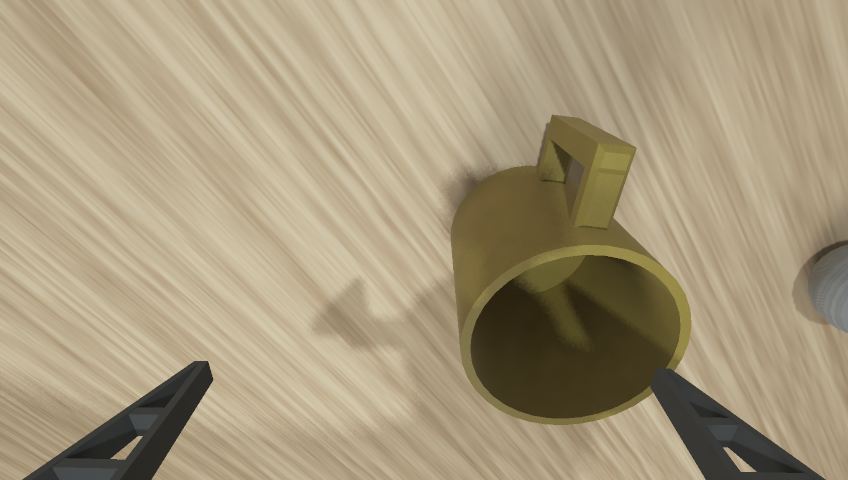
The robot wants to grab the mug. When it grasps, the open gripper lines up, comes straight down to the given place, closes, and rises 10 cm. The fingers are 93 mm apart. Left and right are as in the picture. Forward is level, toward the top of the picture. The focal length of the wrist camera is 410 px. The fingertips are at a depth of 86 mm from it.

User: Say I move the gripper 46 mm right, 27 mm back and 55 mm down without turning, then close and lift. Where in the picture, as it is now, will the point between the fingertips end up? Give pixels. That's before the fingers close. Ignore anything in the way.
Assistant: [559, 321]

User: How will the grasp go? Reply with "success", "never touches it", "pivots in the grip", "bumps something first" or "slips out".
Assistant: success

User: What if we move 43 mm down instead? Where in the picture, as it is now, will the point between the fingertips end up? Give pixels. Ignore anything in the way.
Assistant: [430, 271]

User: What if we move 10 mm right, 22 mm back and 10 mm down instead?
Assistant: [468, 412]

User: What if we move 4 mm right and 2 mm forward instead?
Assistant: [448, 367]

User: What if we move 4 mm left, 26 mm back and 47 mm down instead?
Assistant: [418, 330]
